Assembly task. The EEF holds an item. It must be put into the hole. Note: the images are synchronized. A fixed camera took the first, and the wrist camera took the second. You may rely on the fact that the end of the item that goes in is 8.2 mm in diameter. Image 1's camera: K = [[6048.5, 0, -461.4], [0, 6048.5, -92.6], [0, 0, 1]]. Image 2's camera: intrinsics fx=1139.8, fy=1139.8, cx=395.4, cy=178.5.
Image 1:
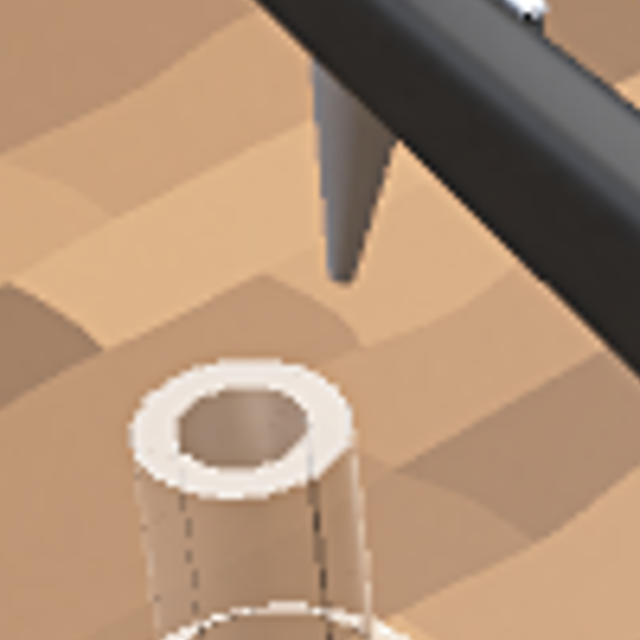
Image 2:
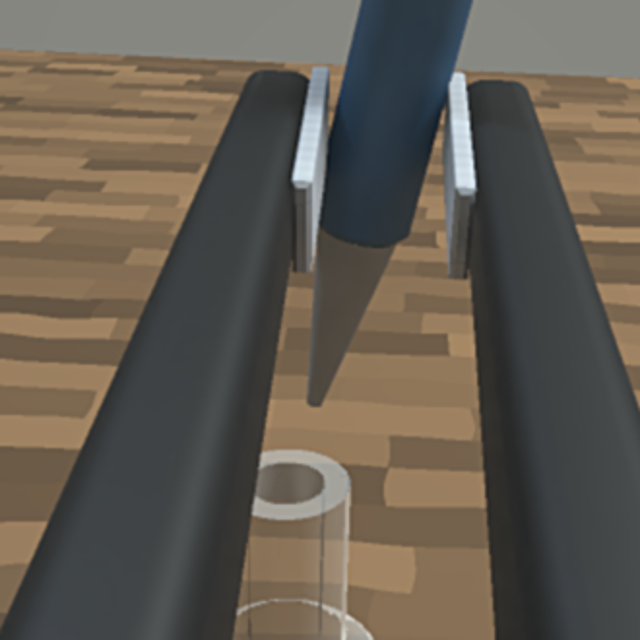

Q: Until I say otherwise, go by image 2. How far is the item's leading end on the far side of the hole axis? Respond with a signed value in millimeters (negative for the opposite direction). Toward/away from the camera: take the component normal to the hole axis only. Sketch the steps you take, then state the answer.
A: Image 2: bottom at (314, 403), hole at (286, 482)
Image 1: bottom at (341, 278), hole at (241, 428)
Let g be the gap along the axis, d the offset away from image 2's camera, and s the offset to the right in image 2
s ≈ 2.8 mm
In image 2 it looks 8.0 mm out along the axis: 0.85 g + 0.53 d - 0.01 s = 8.0
In image 1 it looks 7.3 mm across the axis (right is positive): -0.64 d + 0.77 s = 7.3
Solving: g = 14.5 mm, d = -8.0 mm
=> -8.0
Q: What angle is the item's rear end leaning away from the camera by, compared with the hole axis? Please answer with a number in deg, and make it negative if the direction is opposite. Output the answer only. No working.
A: -2
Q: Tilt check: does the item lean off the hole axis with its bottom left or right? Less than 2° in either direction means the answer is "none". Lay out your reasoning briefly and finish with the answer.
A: Bottom at (314, 403)
30 mm back along its center line: (382, 134)
If it were straight, that would be at (320, 123)
The difference has a component of 62.0 px right
At about 10.44 px/mm, that's 62.0 / 10.44 = 5.9 mm
Its rear end leans asin(5.9 / 30) = 11° that way, so its bottom points left
=> left
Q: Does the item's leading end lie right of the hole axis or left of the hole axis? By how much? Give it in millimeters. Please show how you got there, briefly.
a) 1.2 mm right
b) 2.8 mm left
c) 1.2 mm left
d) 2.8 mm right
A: Bottom at (314, 403), hole at (286, 482)
Gap along the axis ≈ 14.6 mm
Pushed straight in, it lands at (311, 524)
Its miss has a component of 25.2 px right
Scale that way ≈ 9.04 px/mm
Offset = 25.2 / 9.04 = 2.8 mm
=> d
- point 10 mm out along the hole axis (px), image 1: (227, 305)
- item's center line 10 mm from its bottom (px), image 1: (355, 140)
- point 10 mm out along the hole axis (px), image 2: (288, 404)
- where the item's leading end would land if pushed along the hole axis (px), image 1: (359, 458)
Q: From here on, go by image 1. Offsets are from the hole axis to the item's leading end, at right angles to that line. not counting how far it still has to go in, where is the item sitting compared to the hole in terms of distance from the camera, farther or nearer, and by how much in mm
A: nearer, 4.4 mm
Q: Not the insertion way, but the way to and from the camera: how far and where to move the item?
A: 4.4 mm farther from the camera
